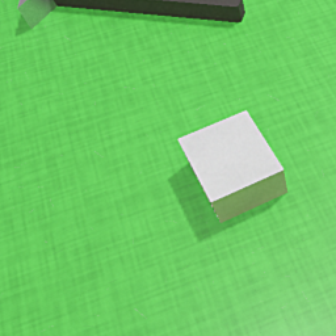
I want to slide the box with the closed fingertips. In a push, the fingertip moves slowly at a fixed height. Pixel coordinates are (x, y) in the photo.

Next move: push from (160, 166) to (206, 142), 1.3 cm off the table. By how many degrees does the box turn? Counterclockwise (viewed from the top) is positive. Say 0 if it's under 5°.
-22
